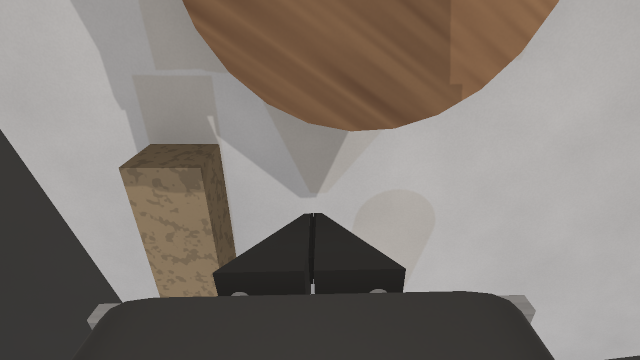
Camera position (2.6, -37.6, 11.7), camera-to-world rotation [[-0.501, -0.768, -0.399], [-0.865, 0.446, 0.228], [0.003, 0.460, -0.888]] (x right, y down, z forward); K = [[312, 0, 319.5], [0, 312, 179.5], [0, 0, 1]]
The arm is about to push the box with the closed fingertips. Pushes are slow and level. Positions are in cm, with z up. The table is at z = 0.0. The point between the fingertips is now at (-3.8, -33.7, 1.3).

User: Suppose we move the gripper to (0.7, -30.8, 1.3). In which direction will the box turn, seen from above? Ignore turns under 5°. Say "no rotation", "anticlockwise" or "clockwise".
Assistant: anticlockwise

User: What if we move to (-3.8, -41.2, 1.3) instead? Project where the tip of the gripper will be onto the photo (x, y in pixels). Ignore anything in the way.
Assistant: (497, 137)
